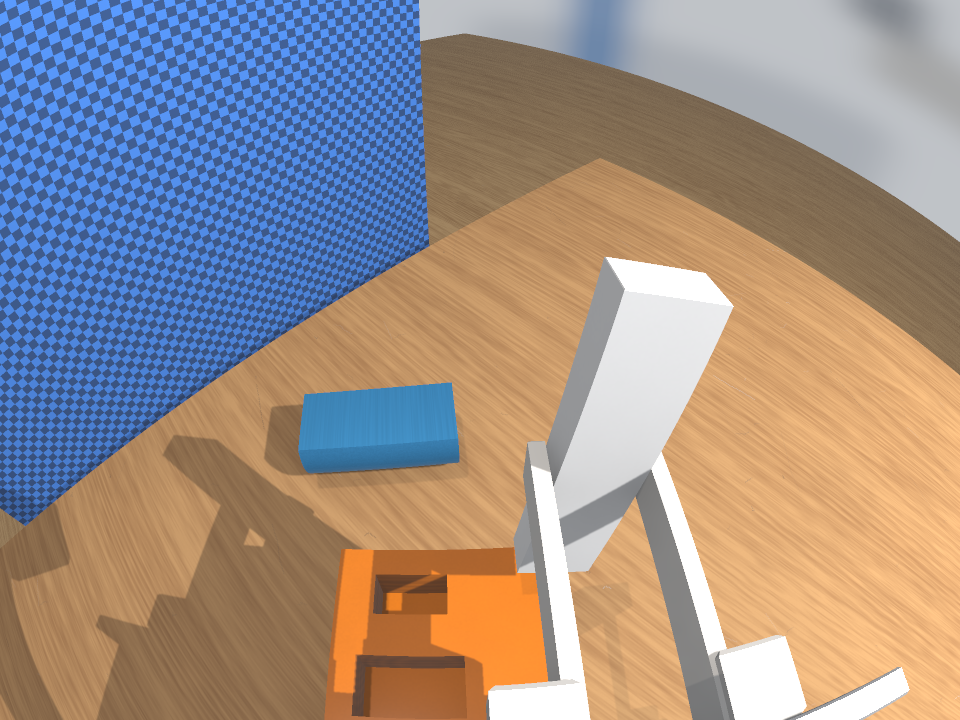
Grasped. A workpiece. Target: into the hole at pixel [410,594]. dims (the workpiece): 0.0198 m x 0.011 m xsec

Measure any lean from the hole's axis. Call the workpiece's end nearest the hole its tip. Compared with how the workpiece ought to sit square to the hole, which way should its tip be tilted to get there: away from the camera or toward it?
Away from the camera
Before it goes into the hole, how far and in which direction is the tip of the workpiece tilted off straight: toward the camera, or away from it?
2° toward the camera
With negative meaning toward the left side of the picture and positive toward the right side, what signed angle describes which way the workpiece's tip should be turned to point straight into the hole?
+7°
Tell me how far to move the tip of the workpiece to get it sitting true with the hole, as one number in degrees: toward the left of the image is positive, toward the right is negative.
-7°
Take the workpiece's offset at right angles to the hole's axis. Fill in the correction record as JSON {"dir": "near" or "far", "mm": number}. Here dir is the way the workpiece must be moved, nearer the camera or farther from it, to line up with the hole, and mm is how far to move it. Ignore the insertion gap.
{"dir": "near", "mm": 4.9}
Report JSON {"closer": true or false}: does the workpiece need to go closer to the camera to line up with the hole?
{"closer": true}
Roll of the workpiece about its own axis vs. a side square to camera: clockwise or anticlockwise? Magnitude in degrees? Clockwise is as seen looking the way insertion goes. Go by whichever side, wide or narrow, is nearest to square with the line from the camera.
anticlockwise, 31°
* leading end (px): (550,555)
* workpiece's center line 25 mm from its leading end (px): (576,503)
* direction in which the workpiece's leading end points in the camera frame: [-0.13, 0.79, 0.60]
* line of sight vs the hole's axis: 23°
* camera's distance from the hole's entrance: 14.9 cm
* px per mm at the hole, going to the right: 3.3
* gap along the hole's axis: 18.8 mm
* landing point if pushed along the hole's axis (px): (542,582)
